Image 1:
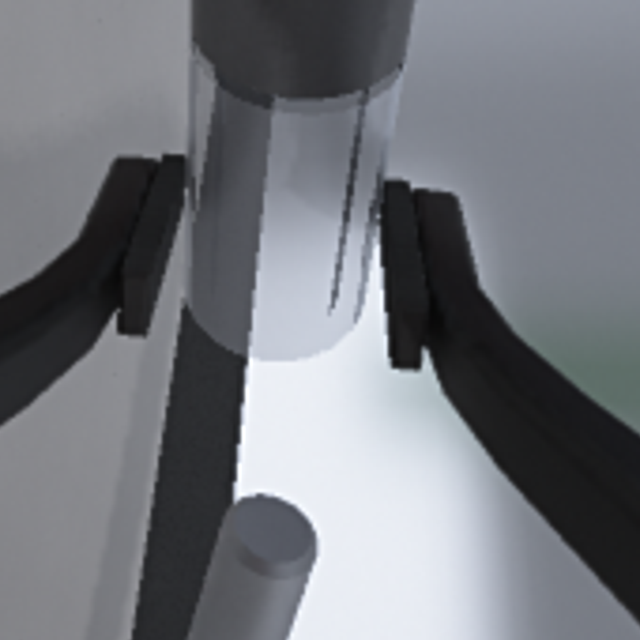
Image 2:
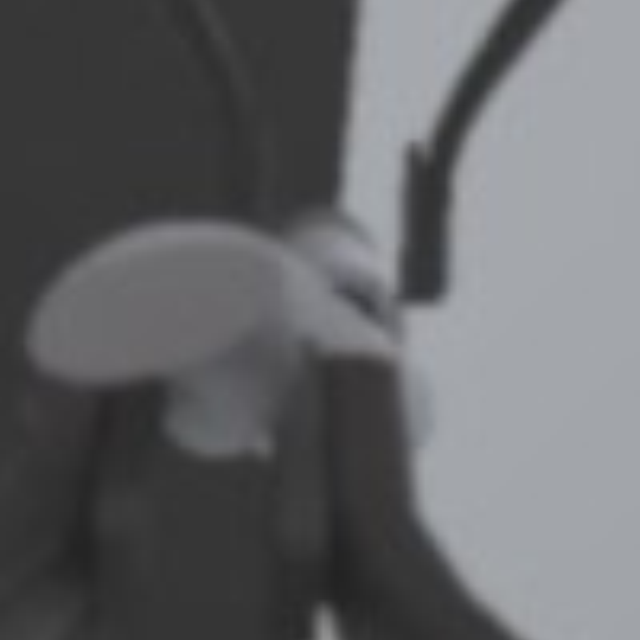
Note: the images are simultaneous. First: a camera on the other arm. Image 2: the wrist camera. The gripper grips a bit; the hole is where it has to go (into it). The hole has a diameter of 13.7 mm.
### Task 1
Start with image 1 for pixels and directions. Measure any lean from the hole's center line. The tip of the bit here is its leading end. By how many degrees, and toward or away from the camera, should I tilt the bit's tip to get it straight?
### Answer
15 degrees, toward the camera.
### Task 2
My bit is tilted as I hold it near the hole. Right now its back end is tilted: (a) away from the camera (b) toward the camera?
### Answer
b
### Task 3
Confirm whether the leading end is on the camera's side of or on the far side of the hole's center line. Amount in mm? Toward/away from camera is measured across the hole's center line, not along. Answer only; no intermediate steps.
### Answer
1 mm to the camera's side
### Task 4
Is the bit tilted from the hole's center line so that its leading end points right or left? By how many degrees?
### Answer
9° right
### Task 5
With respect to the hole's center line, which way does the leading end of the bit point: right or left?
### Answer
Right
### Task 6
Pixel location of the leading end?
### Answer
[273, 527]
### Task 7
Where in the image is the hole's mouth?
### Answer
[274, 281]
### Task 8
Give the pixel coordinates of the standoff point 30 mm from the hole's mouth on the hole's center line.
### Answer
[258, 443]
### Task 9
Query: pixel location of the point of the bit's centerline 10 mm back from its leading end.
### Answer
[255, 583]
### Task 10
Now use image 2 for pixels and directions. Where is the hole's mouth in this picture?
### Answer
[334, 334]
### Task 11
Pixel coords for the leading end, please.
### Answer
[379, 409]
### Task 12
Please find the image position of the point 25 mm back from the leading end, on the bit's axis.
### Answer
[358, 399]
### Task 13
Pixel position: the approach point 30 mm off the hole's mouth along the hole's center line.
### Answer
[344, 385]
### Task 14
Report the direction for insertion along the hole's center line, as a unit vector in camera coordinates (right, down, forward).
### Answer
[0.07, 0.01, 1.00]
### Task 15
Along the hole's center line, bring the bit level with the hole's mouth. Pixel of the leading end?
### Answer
[357, 326]
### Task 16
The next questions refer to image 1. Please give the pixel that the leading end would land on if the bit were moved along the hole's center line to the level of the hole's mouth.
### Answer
[300, 295]
